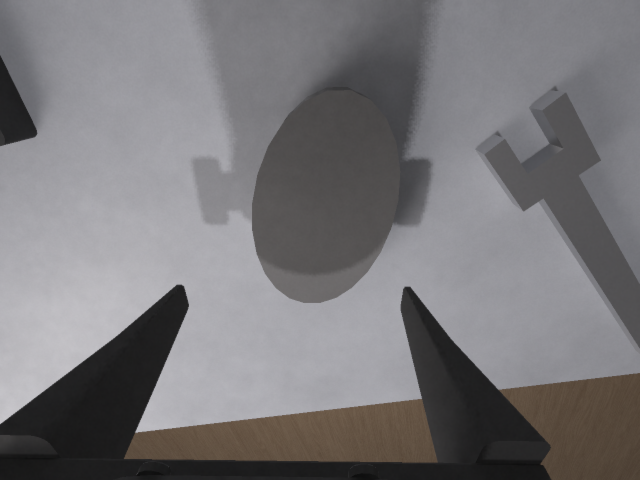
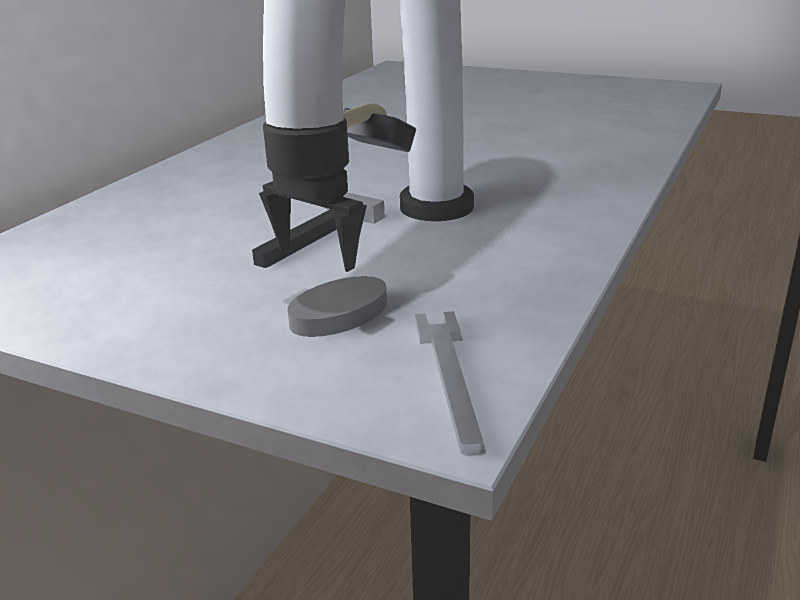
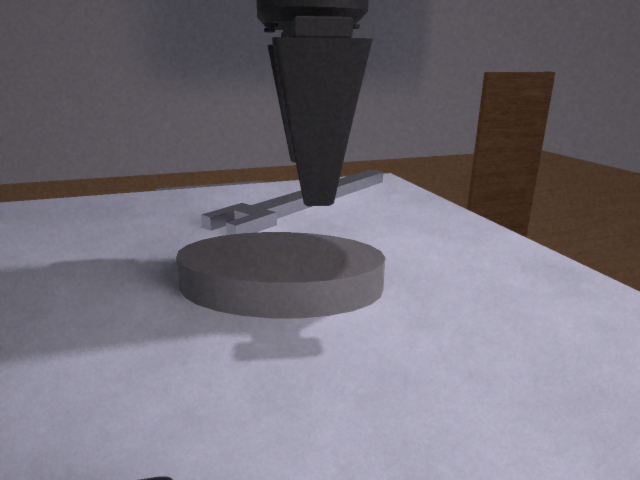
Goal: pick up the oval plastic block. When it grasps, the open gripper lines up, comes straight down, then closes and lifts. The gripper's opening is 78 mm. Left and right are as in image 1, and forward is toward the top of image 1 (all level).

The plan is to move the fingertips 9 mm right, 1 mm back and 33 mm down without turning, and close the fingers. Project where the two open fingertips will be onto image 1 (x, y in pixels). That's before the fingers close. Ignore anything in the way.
[234, 250] and [405, 251]

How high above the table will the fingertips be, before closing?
25 mm

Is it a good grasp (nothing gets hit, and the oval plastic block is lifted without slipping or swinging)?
No
